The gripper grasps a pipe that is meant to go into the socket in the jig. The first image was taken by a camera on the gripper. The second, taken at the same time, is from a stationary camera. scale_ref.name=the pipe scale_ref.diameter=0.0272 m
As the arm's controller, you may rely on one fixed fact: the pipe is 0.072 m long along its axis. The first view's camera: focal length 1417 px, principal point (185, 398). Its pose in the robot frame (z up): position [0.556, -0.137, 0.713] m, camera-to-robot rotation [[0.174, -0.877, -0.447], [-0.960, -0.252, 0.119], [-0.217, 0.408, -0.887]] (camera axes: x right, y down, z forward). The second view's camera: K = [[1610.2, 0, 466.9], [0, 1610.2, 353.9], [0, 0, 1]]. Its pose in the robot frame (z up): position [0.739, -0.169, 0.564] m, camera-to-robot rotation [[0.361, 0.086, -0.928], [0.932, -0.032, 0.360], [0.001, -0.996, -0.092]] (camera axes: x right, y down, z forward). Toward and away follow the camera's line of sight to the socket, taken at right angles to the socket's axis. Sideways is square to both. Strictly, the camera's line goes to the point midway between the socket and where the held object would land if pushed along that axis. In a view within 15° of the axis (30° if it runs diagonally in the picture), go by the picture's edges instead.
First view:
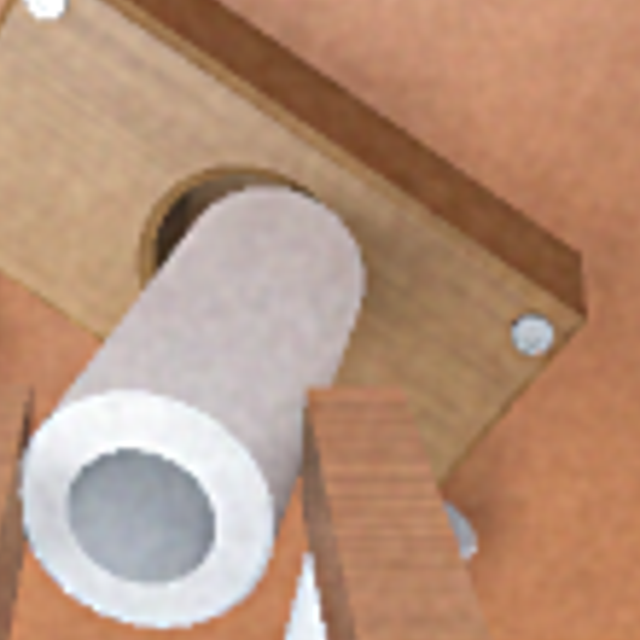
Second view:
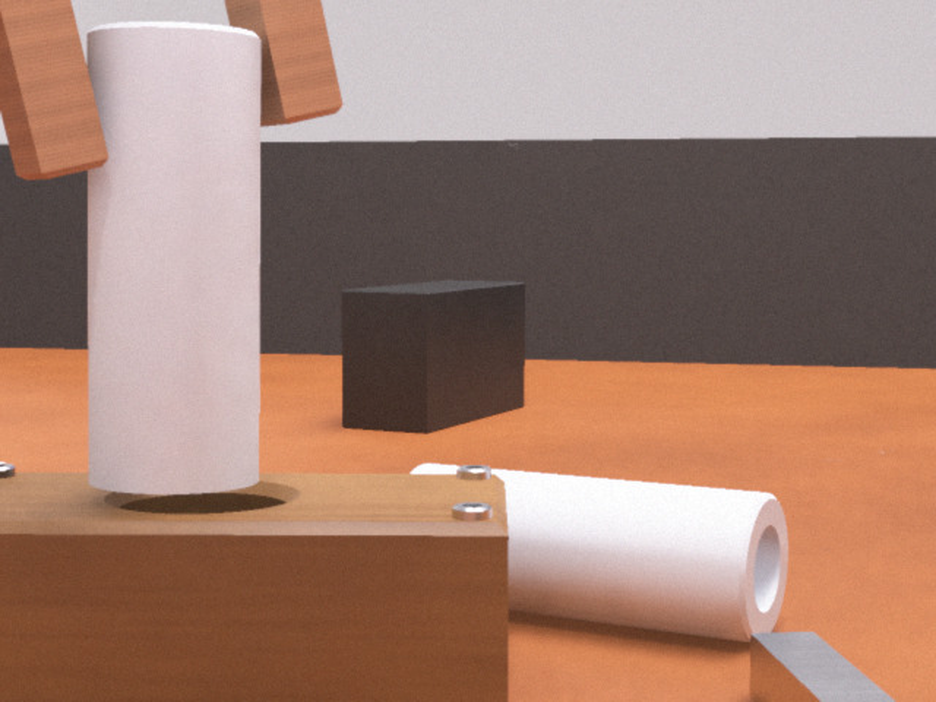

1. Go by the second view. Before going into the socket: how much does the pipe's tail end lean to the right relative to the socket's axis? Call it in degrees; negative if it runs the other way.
1
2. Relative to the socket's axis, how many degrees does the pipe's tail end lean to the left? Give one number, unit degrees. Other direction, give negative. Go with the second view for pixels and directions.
-1
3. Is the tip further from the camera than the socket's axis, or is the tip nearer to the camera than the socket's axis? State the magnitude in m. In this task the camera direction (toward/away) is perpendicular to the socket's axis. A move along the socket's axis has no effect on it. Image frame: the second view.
Nearer, 0.0019 m
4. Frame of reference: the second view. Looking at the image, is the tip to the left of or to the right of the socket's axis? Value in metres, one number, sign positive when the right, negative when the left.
-0.0046
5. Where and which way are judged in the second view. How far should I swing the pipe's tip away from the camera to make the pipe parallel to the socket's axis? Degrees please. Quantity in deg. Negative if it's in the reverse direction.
1
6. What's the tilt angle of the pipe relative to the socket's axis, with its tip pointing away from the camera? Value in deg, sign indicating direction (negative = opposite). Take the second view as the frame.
-1
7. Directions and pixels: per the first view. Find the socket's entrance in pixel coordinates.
(240, 269)
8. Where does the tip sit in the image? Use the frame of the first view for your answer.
(271, 278)
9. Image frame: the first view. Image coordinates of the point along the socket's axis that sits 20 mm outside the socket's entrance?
(214, 317)
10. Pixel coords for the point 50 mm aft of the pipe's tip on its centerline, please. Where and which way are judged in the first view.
(190, 425)
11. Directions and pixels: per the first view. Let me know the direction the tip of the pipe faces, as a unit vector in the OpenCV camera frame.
[0.24, -0.41, 0.88]
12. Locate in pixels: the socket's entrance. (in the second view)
(203, 495)
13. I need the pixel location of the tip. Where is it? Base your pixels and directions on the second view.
(174, 480)
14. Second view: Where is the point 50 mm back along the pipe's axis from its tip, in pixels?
(174, 170)
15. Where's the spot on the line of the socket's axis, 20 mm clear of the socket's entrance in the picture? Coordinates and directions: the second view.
(201, 374)
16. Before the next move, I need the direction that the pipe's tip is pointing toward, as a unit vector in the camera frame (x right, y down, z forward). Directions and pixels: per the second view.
[-0.01, 1.00, 0.07]
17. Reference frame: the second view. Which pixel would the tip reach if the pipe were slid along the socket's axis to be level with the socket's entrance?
(174, 498)
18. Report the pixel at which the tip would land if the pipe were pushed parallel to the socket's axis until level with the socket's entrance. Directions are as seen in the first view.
(274, 271)
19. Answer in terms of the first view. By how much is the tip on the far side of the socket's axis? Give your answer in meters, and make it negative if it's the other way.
-0.0022
